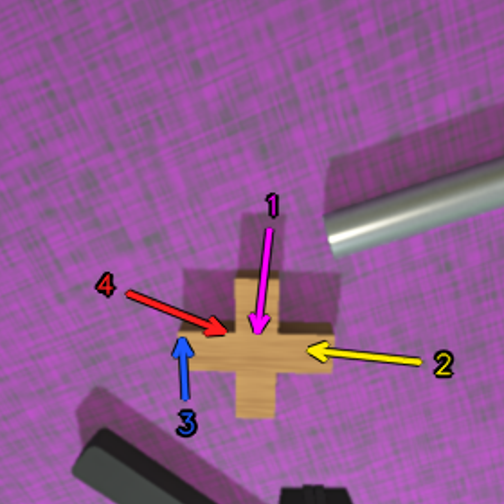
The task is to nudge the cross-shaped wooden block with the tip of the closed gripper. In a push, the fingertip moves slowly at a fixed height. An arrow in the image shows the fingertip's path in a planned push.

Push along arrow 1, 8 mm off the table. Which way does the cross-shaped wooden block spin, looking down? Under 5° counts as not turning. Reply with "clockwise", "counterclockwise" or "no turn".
no turn
